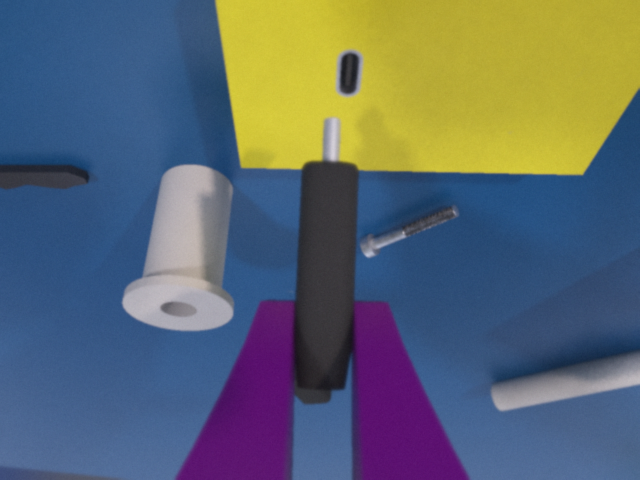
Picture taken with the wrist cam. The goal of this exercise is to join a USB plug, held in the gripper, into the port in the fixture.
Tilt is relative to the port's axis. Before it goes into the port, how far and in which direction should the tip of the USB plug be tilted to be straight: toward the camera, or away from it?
25° away from the camera
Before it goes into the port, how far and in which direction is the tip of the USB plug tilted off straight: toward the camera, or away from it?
25° toward the camera
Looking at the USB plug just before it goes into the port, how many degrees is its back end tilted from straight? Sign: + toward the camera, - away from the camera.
-25°
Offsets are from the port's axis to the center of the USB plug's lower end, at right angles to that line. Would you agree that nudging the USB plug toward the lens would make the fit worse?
Yes
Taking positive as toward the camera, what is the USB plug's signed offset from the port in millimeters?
+1.0 mm
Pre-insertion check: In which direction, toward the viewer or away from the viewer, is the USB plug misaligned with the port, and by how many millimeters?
Toward the viewer, 1.0 mm
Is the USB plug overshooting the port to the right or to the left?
left
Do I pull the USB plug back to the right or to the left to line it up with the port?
right
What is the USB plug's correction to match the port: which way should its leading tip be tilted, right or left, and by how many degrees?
Left, 3 degrees
